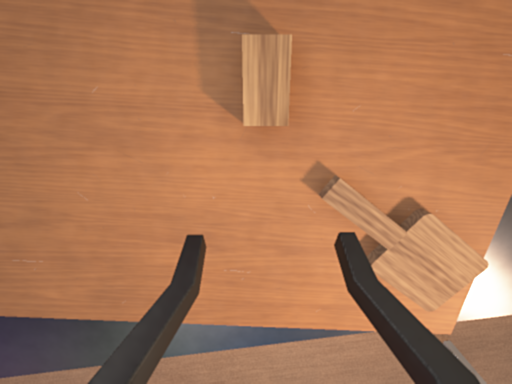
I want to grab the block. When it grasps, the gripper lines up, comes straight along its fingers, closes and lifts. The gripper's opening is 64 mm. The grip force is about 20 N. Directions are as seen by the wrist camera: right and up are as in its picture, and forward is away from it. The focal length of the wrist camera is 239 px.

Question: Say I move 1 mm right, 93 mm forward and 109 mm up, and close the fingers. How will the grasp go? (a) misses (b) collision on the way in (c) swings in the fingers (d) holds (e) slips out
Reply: d

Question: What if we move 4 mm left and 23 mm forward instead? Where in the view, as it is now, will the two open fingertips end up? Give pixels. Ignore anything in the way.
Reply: [206, 233] and [315, 231]

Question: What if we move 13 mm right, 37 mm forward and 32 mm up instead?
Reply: [238, 178] and [337, 177]

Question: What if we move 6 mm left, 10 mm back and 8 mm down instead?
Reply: [186, 265] and [329, 262]

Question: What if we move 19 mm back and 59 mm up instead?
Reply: [195, 106] and [351, 104]
